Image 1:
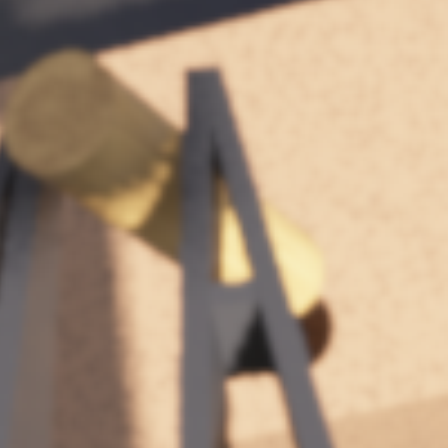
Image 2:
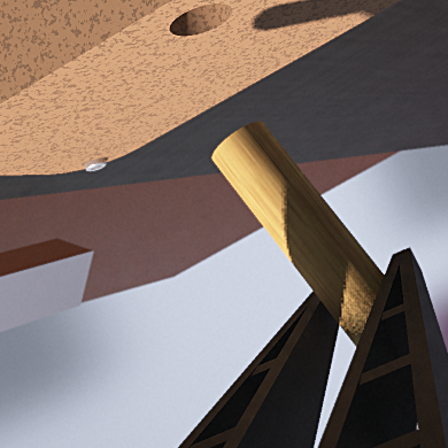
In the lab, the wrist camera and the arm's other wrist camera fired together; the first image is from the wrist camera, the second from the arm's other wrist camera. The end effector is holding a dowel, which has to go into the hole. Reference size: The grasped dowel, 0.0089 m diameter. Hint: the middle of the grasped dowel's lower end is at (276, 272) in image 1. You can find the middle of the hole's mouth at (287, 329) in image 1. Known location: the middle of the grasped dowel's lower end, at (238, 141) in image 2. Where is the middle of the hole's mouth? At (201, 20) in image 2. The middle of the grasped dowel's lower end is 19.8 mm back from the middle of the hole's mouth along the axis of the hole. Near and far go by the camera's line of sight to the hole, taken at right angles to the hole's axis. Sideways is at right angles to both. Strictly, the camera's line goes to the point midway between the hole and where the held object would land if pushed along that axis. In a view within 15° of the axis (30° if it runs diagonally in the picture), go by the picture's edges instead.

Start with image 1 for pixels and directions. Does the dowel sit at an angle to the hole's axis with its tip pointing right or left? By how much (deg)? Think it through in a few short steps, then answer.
Tip at (276, 272)
30 mm back along its center line: (115, 153)
If it were straight, that would be at (221, 138)
The difference has a component of 104.0 px left
At about 14.02 px/mm, that's 104.0 / 14.02 = 7.4 mm
Its back end leans asin(7.4 / 30) = 14° that way, so its tip points right
So: 14° right
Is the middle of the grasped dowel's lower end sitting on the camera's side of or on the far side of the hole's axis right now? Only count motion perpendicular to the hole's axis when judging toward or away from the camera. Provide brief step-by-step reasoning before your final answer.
Image 1: tip at (276, 272), hole at (287, 329)
Image 2: tip at (238, 141), hole at (201, 20)
Let g be the gap along the axis, d the offset away from image 1's camera, and s the offset to the right in image 1
s ≈ 1.2 mm
In image 1 it looks 4.9 mm out along the axis: 0.3 g + 0.95 d - 0.01 s = 4.9
In image 2 it looks 18.1 mm out along the axis: 0.92 g + 0.32 d + 0.24 s = 18.1
Solving: g = 19.7 mm, d = -1.1 mm
So: Camera's side
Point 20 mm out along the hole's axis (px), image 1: (259, 266)
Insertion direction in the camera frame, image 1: [0.19, 0.37, 0.91]
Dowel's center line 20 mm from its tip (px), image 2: (322, 248)
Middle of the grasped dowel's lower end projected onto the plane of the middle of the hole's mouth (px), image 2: (190, 23)
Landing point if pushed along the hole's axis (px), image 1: (302, 334)
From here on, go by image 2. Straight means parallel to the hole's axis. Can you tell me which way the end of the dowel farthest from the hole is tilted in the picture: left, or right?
Right
